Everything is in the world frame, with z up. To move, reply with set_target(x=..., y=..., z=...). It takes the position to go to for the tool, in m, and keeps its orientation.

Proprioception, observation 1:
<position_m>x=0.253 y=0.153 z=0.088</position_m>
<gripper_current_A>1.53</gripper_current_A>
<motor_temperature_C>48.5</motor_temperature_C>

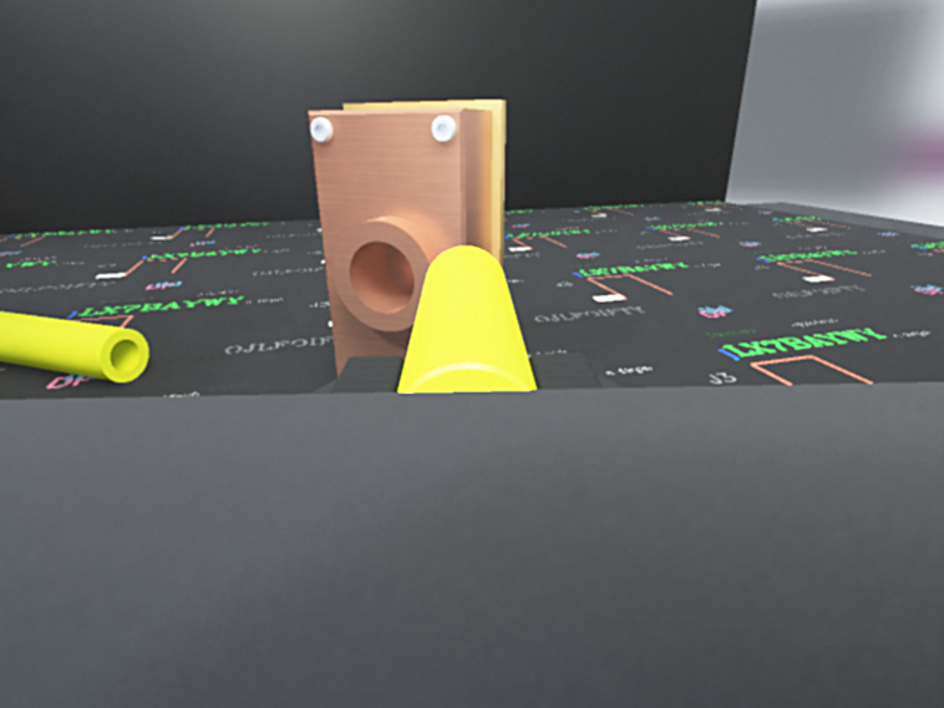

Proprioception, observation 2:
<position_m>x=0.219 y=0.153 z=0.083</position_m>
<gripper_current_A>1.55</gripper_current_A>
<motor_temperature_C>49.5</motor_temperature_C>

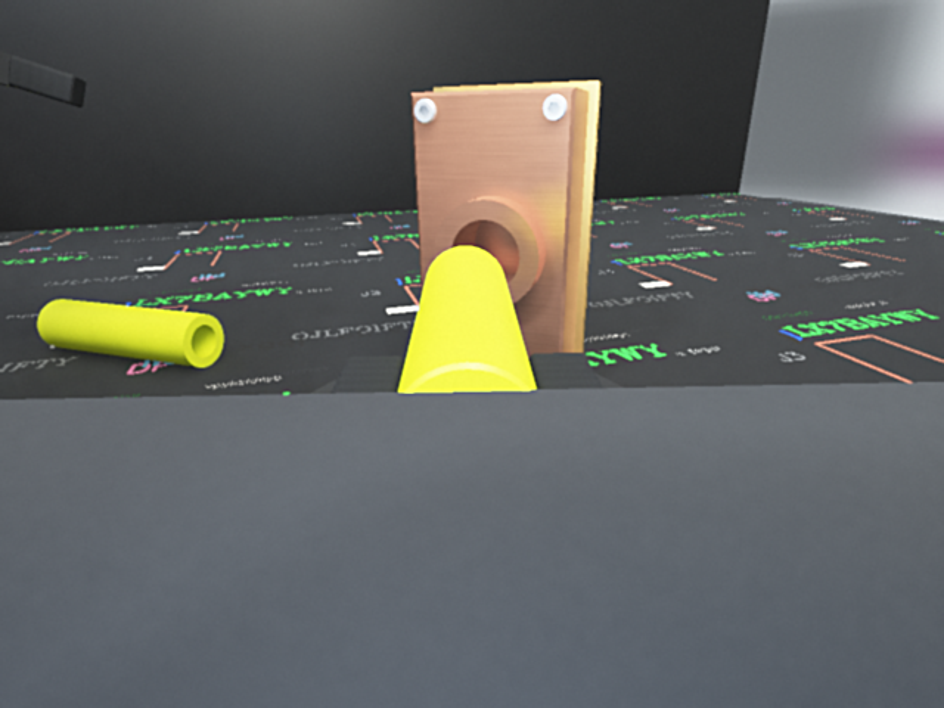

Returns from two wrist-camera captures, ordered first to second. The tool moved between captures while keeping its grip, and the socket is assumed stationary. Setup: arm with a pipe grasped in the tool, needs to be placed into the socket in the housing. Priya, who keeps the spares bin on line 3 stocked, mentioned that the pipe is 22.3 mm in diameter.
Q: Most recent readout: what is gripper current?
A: 1.55 A
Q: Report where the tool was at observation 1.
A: x=0.253 y=0.153 z=0.088
